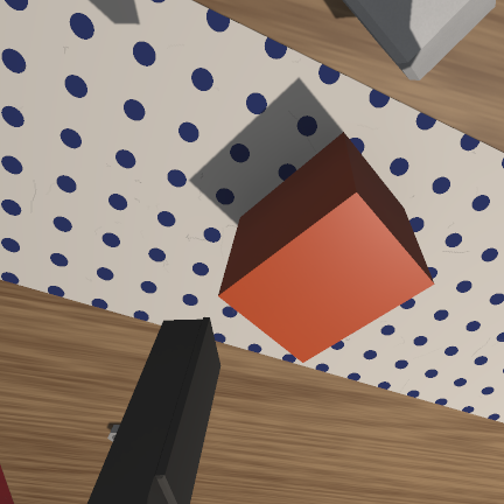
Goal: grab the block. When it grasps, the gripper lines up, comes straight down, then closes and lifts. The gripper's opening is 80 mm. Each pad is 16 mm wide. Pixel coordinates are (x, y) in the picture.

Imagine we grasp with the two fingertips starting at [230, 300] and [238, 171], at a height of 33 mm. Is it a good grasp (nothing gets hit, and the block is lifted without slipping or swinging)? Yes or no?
No
